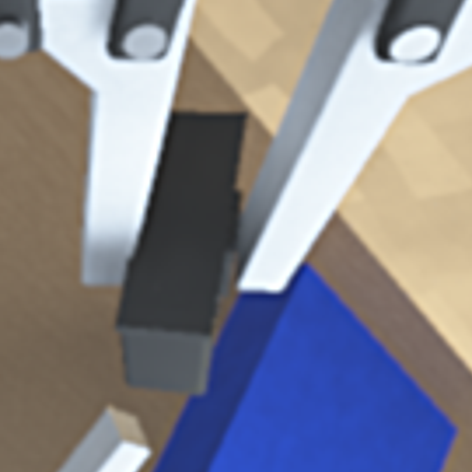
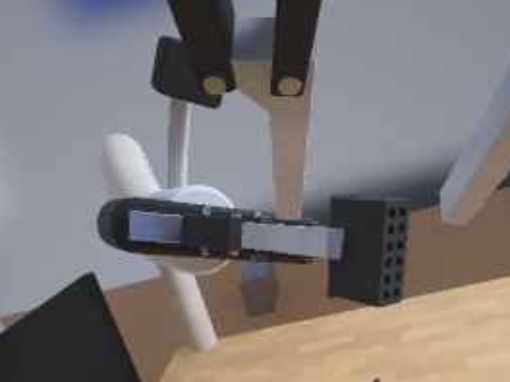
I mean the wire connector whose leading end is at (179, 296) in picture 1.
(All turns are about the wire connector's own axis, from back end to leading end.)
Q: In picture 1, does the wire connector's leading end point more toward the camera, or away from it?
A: Away

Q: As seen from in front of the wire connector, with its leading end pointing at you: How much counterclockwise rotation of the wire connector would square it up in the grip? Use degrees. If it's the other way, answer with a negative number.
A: -9

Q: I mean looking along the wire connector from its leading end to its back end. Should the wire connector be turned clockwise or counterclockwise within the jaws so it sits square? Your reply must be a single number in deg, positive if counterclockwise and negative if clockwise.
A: -9

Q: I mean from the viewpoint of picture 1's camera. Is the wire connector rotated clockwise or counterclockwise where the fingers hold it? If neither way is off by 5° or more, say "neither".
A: Clockwise

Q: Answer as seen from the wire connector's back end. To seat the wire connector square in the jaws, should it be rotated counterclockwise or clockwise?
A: Counterclockwise
